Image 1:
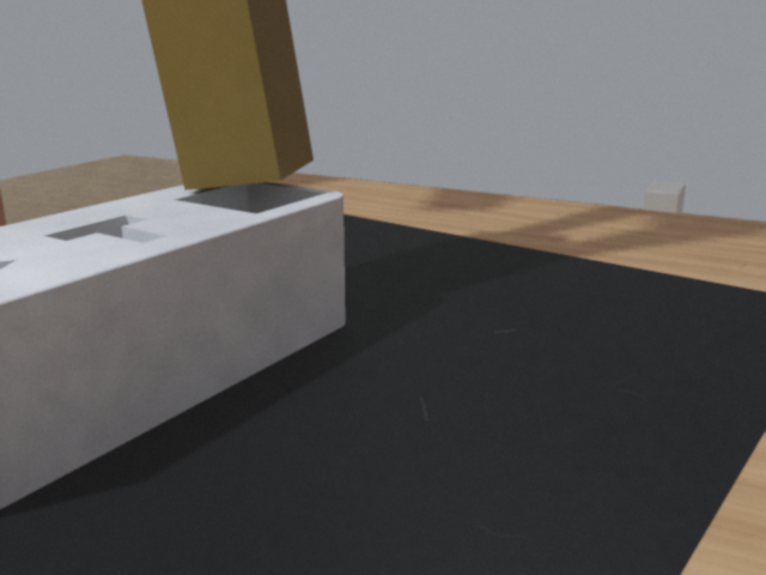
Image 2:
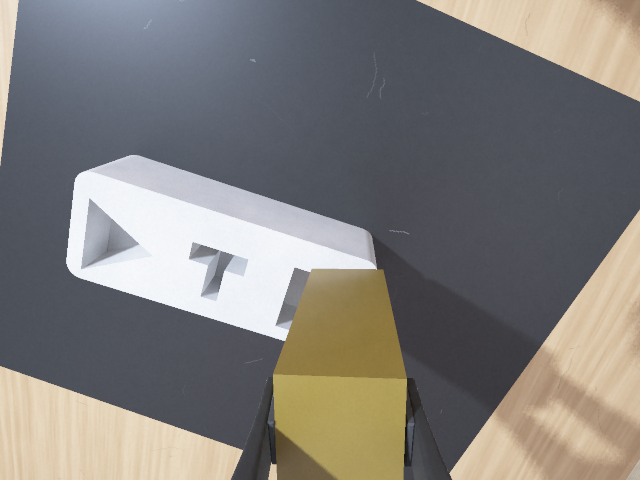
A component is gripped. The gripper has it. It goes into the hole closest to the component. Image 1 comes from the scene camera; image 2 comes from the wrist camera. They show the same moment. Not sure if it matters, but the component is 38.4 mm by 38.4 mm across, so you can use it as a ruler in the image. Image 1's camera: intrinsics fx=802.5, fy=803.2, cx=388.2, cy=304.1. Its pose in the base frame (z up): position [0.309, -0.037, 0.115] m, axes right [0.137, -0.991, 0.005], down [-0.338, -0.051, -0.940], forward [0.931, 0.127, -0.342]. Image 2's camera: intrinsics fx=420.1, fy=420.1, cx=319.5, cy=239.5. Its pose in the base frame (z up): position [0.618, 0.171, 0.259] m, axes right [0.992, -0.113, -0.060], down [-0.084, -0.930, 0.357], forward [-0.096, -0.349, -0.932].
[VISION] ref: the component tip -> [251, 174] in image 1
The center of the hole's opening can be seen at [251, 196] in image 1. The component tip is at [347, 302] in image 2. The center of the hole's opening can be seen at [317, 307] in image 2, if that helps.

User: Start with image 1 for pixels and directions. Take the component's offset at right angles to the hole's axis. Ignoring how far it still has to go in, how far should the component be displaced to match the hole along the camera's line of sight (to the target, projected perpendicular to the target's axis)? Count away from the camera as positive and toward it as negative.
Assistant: -17.6 mm
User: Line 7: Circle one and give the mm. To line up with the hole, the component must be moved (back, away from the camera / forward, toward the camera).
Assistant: Forward, toward the camera, 17.6 mm
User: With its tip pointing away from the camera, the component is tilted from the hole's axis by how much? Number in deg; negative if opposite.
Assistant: -2
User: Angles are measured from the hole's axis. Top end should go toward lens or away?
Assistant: toward
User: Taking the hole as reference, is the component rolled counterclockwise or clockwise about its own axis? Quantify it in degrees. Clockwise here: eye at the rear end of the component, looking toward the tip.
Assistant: counterclockwise, 19°
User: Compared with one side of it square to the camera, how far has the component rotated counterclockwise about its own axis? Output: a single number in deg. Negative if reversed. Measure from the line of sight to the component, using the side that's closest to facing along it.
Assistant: -24
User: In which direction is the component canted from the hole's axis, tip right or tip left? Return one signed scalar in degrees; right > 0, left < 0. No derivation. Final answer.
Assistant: 8
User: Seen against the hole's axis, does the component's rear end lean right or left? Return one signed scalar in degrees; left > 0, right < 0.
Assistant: 8
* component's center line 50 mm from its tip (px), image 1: [225, 40]
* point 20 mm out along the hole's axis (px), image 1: [248, 141]
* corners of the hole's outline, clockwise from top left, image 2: [294, 267], [362, 288], [339, 345], [275, 325]
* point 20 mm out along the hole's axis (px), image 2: [315, 327]
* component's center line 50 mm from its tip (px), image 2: [344, 344]
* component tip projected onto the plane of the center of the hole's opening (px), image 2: [347, 298]
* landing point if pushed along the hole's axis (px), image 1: [252, 186]
